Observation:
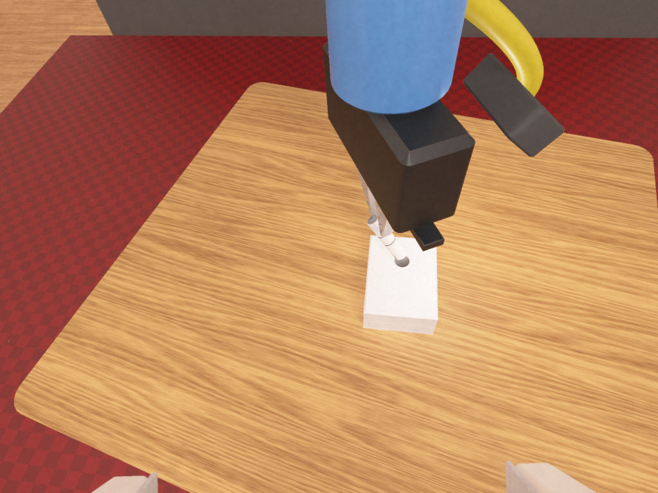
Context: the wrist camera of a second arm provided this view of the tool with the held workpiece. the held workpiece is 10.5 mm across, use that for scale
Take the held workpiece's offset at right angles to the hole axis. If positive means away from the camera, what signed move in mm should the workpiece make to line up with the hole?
-1.9 mm

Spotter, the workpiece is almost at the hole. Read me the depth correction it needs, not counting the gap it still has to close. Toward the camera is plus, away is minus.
+1.9 mm

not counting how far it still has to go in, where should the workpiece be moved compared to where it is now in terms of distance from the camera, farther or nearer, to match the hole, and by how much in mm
nearer, 1.9 mm

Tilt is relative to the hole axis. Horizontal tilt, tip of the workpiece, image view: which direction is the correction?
Left

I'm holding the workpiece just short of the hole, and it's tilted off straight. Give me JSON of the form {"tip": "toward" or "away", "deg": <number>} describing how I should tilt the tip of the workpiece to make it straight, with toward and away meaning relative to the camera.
{"tip": "away", "deg": 6}

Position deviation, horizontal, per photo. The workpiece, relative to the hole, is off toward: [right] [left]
Left
